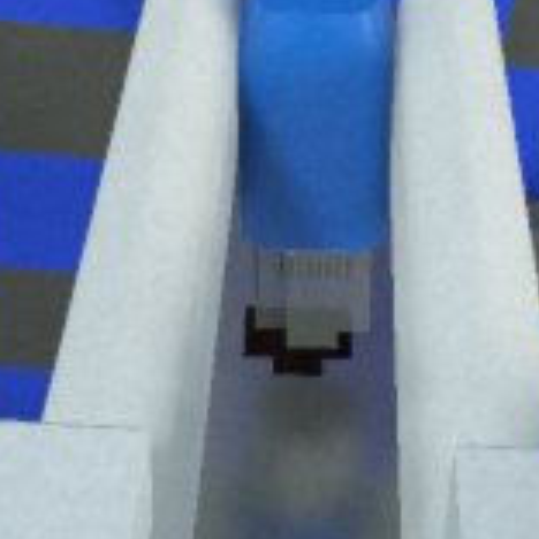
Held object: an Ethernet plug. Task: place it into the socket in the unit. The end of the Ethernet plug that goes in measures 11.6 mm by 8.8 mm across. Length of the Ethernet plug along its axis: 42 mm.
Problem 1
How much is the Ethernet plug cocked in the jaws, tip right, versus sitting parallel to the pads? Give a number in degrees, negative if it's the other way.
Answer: 1
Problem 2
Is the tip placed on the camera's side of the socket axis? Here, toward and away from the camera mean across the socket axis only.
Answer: yes
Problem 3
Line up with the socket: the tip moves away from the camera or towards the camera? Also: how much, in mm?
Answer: away, 2.9 mm
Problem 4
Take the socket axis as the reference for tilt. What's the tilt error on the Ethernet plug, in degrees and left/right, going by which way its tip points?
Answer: 2° right
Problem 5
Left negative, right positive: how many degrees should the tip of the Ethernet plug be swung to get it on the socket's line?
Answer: -2°
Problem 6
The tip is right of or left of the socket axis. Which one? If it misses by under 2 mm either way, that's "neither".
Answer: neither
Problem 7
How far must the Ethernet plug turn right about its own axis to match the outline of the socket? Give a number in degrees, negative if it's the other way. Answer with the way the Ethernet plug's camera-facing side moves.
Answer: 2
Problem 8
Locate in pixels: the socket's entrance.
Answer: (298, 332)
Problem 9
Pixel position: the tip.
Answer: (313, 306)
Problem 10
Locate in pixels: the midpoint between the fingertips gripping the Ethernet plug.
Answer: (317, 60)
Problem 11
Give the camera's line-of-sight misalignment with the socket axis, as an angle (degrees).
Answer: 39°
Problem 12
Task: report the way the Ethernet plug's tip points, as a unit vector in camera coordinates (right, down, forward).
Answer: [0.00, 0.85, 0.53]
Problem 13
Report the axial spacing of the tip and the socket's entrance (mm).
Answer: 7.7 mm
